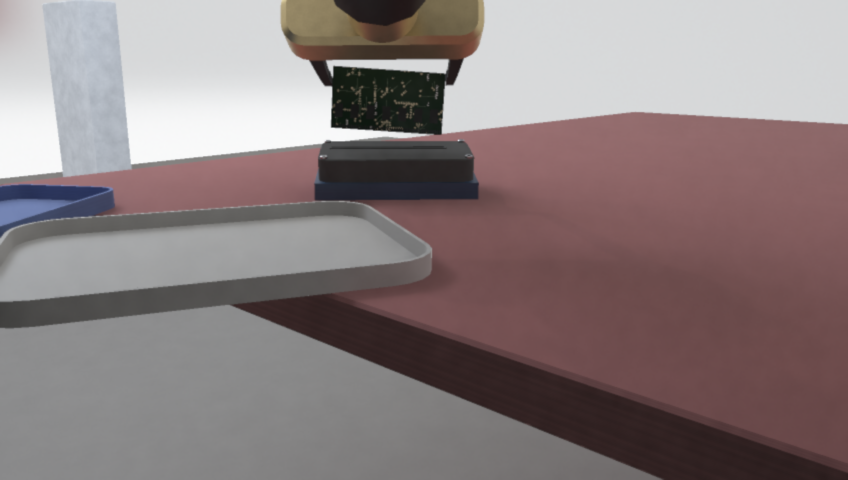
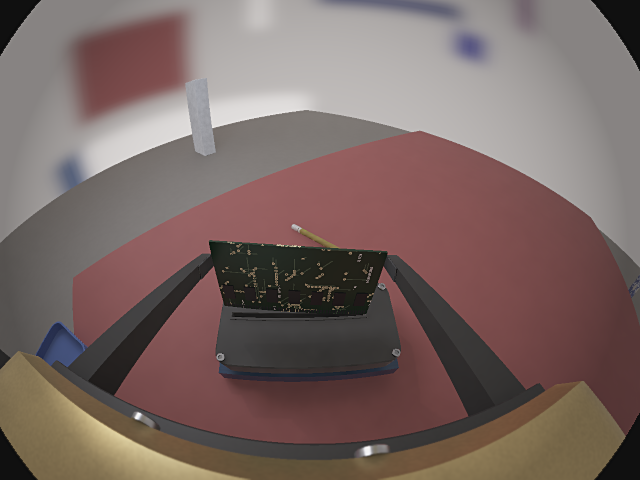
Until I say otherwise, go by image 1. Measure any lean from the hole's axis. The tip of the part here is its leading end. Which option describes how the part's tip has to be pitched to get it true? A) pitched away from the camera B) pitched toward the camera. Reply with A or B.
A

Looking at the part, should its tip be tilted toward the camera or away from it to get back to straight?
away

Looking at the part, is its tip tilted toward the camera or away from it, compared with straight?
toward

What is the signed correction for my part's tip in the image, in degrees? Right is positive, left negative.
3.6°

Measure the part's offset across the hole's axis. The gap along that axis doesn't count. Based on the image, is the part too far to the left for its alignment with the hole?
Yes

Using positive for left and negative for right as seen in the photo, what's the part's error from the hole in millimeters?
+1.5 mm

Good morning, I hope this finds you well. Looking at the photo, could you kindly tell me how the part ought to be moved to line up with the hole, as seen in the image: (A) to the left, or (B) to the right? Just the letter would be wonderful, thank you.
B

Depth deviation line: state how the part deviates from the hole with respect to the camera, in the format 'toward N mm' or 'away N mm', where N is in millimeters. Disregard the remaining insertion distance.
toward 3.4 mm

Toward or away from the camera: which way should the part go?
Away from the camera
